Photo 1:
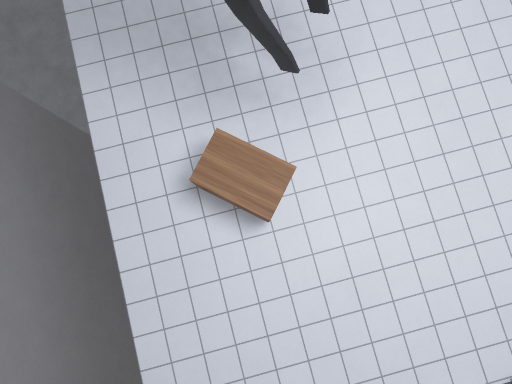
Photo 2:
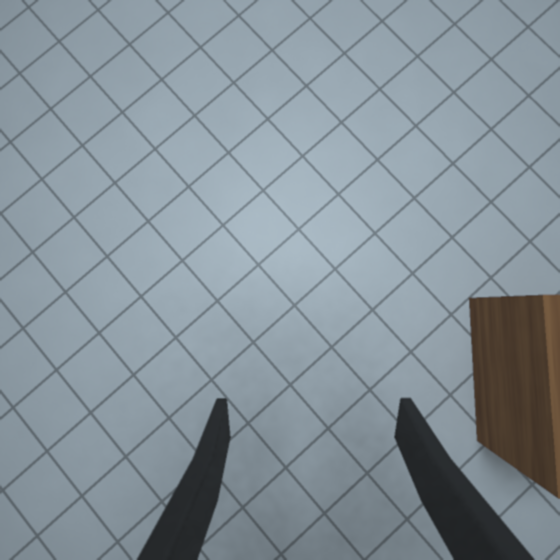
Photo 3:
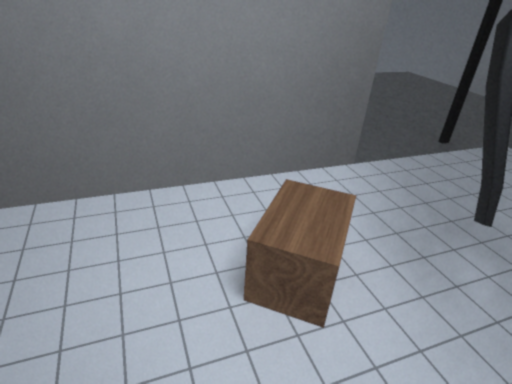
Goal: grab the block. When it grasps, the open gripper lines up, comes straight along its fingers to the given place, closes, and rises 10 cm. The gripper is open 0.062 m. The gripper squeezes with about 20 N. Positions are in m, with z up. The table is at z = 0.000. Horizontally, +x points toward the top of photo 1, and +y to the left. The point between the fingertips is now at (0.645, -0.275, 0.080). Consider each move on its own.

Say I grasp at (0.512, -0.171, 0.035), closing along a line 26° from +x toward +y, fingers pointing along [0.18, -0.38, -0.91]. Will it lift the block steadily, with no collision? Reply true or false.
false

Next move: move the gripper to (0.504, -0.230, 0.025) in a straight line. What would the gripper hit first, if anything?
The block

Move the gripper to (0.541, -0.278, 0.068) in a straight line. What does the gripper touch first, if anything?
Nothing

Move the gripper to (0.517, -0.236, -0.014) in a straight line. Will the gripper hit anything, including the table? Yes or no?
Yes

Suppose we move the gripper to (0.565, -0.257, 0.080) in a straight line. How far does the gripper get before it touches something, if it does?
All the way

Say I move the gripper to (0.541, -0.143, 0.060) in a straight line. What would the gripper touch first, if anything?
Nothing
